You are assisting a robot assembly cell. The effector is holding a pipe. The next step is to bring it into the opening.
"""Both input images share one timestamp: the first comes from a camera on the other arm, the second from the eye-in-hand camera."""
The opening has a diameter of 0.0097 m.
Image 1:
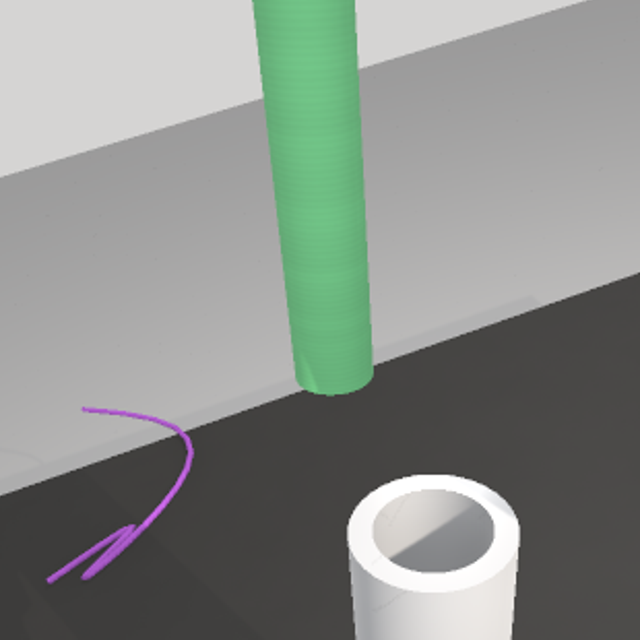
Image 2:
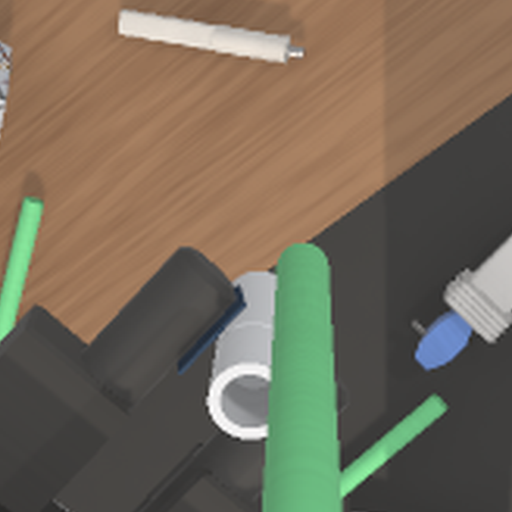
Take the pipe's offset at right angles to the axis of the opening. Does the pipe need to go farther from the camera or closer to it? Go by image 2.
Farther from the camera, by 23 mm.
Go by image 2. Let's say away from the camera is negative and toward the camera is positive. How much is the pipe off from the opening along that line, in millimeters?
+23 mm
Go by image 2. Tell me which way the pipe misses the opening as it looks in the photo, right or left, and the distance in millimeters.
Right, 7 millimeters
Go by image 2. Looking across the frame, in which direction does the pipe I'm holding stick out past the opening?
To the right.
